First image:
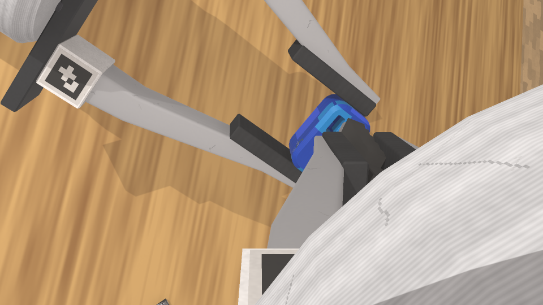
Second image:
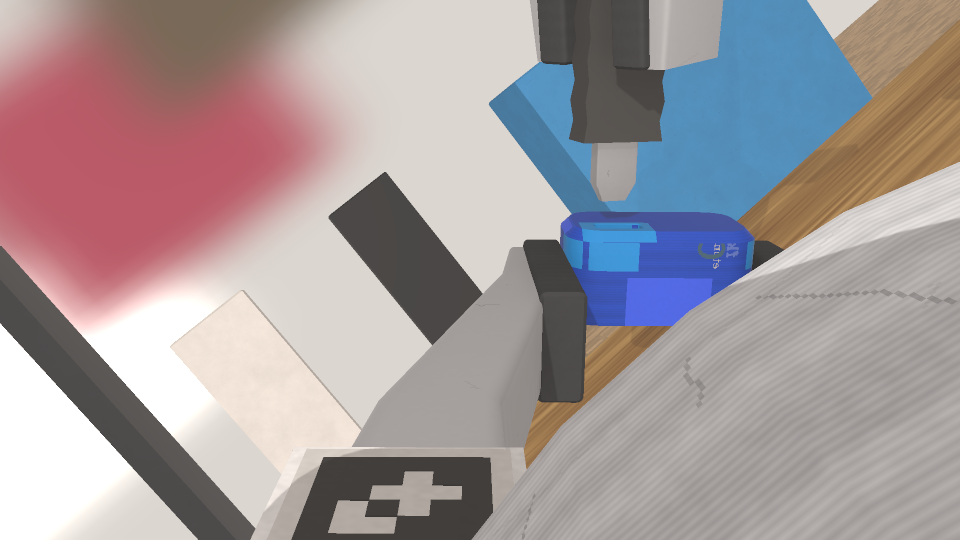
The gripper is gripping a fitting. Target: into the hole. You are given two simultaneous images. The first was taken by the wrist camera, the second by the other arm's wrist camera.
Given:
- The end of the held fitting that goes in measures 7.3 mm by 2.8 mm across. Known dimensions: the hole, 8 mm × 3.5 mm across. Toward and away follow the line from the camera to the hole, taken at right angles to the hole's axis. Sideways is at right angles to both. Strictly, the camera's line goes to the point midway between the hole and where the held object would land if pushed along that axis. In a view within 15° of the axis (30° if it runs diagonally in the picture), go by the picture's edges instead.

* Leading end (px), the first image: [342, 129]
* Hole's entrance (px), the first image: [335, 125]
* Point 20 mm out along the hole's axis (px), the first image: [345, 144]
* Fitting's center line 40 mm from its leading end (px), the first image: [368, 174]
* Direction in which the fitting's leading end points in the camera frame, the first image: [-0.05, -0.38, 0.92]
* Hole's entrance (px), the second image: [618, 225]
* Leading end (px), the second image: [611, 200]
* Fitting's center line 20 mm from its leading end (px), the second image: [618, 79]
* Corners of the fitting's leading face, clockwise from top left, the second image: [598, 199], [621, 198], [625, 200], [602, 201]
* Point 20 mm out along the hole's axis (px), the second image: [624, 106]
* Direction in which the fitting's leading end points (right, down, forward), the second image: [-0.01, 0.96, 0.27]
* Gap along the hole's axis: 4.2 mm
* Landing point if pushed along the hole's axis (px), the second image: [610, 224]
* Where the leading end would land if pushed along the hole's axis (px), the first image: [340, 125]
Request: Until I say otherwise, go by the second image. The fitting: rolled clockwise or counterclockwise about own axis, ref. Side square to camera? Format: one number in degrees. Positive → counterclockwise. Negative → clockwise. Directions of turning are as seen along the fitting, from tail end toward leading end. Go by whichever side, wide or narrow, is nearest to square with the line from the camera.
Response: 26
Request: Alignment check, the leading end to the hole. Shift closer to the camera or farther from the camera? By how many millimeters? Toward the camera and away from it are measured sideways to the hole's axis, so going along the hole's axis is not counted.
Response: Closer, 1.1 mm
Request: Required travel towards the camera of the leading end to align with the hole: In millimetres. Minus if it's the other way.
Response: 1.1
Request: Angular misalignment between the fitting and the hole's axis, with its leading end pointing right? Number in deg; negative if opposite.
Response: 0
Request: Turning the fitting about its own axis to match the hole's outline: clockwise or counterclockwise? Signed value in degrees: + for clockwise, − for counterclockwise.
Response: 16
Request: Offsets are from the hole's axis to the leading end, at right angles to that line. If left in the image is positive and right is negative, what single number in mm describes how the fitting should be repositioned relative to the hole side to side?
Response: -1.3 mm
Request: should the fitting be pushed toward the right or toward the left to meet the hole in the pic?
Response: toward the right
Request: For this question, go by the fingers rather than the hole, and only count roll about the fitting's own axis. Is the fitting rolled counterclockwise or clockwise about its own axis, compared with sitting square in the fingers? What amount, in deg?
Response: Clockwise, 21 degrees
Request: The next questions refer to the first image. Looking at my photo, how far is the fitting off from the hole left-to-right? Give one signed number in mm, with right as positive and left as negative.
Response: +1.5 mm
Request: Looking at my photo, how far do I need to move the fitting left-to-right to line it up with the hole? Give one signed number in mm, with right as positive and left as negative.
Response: -1.5 mm
